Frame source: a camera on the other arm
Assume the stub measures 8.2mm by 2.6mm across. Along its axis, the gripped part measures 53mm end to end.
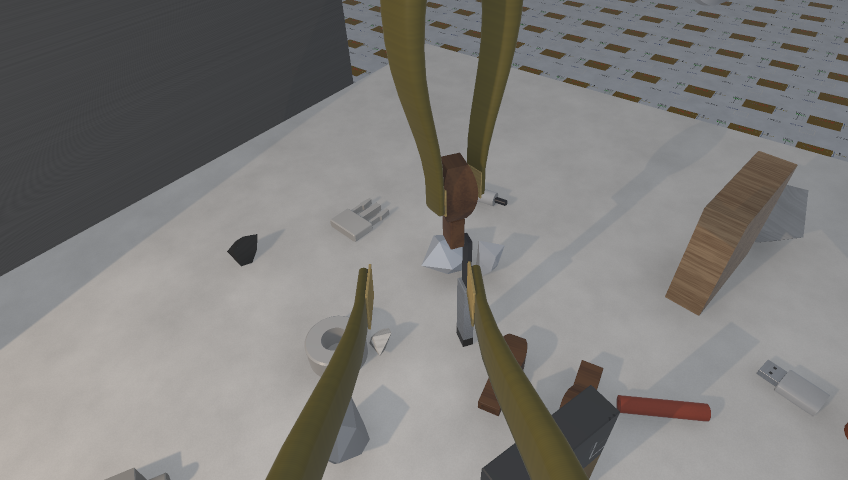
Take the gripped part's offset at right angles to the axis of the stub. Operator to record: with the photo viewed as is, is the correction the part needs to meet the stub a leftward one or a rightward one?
Rightward

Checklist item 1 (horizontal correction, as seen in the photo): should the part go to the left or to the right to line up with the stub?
Right

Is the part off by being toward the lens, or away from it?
Toward the lens, 2 mm.

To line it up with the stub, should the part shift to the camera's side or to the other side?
the other side

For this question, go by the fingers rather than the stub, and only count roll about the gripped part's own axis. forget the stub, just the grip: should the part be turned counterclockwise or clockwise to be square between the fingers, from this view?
counterclockwise

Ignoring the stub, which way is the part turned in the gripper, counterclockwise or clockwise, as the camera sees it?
It's turned clockwise in the gripper.

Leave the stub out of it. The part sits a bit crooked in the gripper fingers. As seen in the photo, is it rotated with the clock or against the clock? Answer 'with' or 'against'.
with
